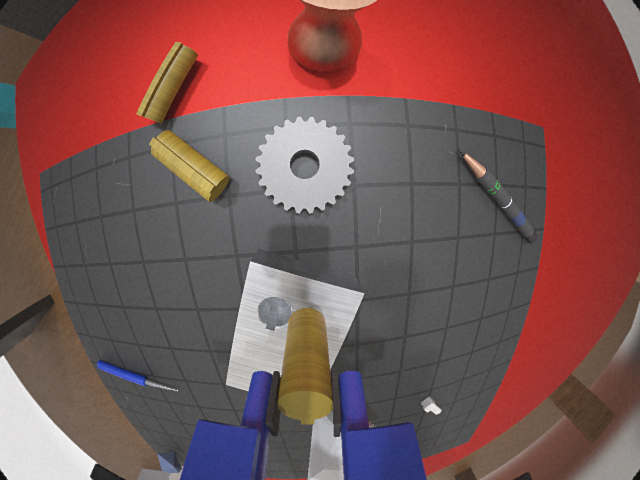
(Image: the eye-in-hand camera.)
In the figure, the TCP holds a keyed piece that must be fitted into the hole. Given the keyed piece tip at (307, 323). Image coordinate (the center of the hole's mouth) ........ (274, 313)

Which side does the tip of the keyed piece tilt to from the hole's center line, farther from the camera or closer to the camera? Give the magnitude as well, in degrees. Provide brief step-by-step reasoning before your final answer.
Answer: If it were straight, the keyed piece would be seen about 33° from end-on
It's seen about 36° from end-on
Its back end leans 36 - 33 = 3° farther from the camera, so its tip points closer to the camera
Answer: closer, 3°

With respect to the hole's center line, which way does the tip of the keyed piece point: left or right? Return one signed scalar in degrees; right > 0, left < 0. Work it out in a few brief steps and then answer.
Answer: Tip at (307, 323)
30 mm back along its center line: (306, 370)
If it were straight, that would be at (308, 367)
The difference has a component of 2.0 px left
At about 2.8 px/mm, that's 2.0 / 2.8 = 0.7 mm
Its back end leans asin(0.7 / 30) = 1° that way, so its tip points right
Answer: 1

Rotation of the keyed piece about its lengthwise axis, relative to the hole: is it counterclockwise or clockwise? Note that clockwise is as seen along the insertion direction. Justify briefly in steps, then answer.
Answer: Across its tip, its midline runs from (288, 323) to (325, 322)
Matched to the hole, that would run from (289, 318) to (324, 327)
So it's rolled about 20° counterclockwise
Answer: counterclockwise

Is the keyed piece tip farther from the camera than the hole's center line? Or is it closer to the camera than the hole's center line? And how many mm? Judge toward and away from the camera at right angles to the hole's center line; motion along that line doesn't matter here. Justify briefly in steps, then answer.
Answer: Tip at (307, 323), hole at (274, 313)
Gap along the axis ≈ 14.0 mm
Pushed straight in, it lands at (306, 308)
Its miss has a component of 7.8 px closer to the camera
Scale that way ≈ 1.67 px/mm
Offset = 7.8 / 1.67 = 4.7 mm
Answer: closer, 4.7 mm

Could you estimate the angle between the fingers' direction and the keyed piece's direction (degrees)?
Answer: 7°

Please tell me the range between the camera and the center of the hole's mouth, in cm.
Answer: 12.9 cm
